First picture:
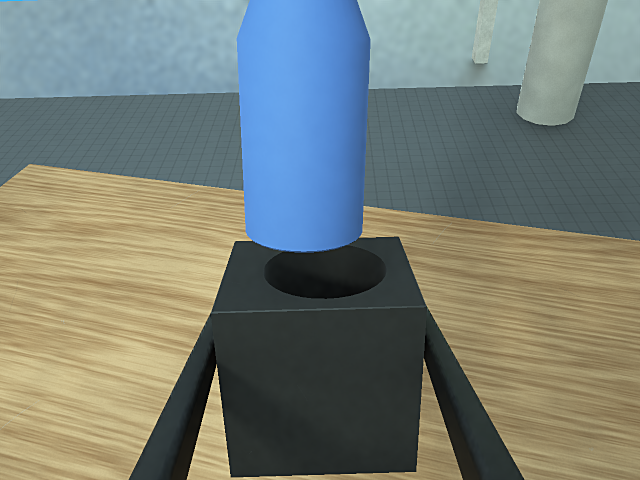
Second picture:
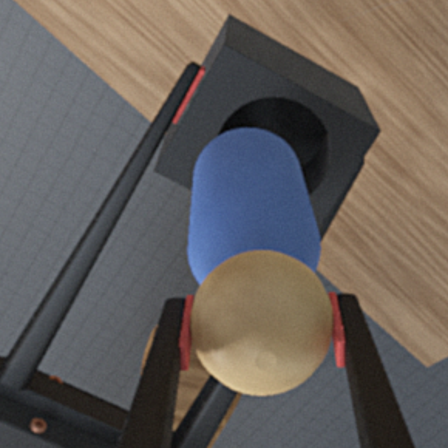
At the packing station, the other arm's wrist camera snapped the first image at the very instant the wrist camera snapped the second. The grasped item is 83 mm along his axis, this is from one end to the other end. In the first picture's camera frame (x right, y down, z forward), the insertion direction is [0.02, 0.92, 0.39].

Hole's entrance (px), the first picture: (324, 268)
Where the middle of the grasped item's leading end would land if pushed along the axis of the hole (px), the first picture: (306, 278)
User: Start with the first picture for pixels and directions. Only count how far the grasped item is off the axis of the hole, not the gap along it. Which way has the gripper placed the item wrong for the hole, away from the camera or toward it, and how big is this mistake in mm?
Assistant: Toward the camera, 5 mm.
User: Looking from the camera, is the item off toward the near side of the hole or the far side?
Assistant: Near side
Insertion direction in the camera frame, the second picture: [-0.01, -0.36, 0.93]
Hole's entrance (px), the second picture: (273, 153)
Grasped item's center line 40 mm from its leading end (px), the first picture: (303, 49)
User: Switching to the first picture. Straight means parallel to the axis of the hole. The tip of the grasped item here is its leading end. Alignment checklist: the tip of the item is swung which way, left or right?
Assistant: left
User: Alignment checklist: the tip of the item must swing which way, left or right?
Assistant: right
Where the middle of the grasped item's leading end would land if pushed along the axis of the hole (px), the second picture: (247, 162)
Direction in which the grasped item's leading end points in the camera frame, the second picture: [-0.05, -0.35, 0.93]
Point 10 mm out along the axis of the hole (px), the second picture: (274, 166)
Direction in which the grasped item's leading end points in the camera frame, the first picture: [-0.01, 0.93, 0.38]
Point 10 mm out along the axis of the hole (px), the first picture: (324, 231)
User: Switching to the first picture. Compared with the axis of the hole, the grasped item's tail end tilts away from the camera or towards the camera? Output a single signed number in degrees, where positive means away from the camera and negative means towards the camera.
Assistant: 1
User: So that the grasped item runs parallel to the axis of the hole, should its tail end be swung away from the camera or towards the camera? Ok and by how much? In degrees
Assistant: Towards, 1 degree
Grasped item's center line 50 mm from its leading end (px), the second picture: (256, 267)
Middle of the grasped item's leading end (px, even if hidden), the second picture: (247, 179)
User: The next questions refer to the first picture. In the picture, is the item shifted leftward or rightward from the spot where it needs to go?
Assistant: It's shifted leftward.
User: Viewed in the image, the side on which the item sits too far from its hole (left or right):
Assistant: Left
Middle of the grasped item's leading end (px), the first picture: (304, 230)
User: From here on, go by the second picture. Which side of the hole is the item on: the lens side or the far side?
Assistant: the far side
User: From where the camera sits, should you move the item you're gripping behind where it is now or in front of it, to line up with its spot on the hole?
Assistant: In front
